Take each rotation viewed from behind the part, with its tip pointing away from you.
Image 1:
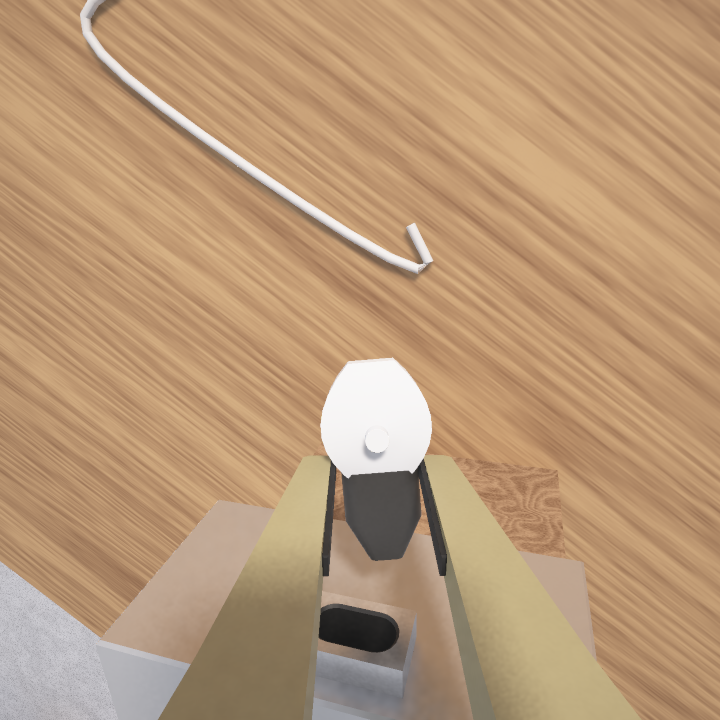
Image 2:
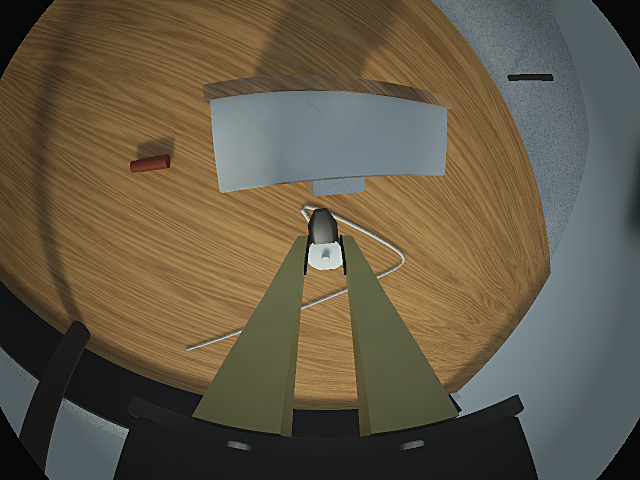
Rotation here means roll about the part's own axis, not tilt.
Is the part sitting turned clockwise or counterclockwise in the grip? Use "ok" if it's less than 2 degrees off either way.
ok
